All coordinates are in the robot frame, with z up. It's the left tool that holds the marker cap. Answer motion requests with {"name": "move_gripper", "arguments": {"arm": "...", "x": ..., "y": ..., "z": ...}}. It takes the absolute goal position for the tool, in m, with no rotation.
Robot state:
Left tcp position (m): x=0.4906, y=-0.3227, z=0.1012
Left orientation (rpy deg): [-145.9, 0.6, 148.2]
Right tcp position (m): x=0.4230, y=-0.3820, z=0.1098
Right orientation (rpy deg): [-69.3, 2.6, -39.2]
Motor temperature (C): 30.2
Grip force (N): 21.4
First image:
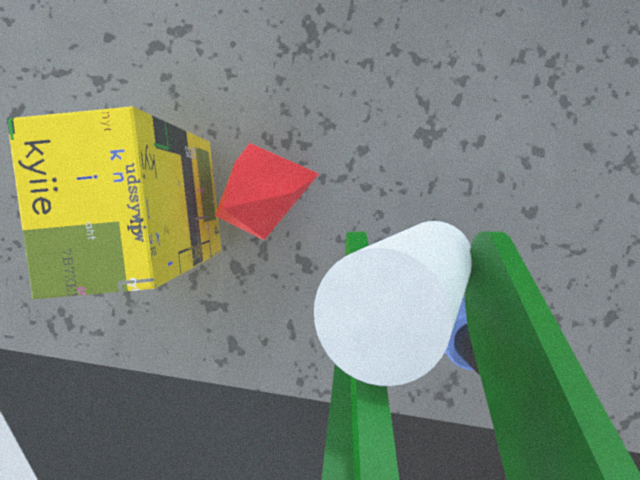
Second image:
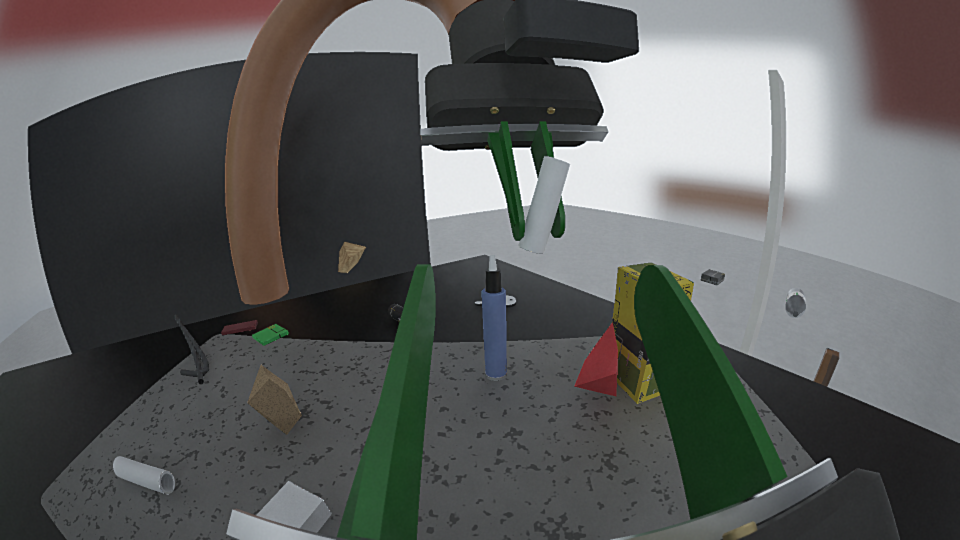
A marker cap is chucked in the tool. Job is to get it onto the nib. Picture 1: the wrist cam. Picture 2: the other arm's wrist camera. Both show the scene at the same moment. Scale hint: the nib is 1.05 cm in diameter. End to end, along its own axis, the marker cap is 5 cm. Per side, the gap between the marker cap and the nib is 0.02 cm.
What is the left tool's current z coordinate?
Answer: 0.1012

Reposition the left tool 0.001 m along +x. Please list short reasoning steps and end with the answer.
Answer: Now at x=0.4906, y=-0.3227, z=0.1012
Move by x=0.0010, y=0.0000, z=0.0000
x: 0.4906 + 0.0010 = 0.4916
y: -0.3227 + 0.0000 = -0.3227
z: 0.1012 + 0.0000 = 0.1012
Final answer: {"name": "move_gripper", "arguments": {"arm": "left", "x": 0.4916, "y": -0.3227, "z": 0.1012}}
